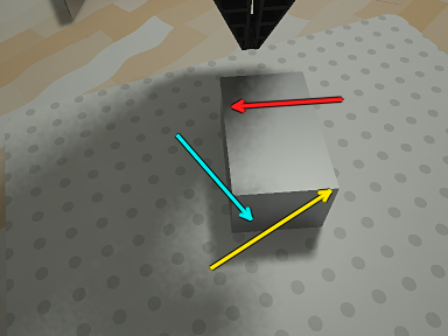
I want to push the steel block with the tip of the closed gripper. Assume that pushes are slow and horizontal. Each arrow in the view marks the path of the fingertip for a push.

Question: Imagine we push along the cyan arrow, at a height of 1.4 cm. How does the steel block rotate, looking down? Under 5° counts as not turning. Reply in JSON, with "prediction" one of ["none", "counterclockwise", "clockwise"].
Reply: {"prediction": "counterclockwise"}
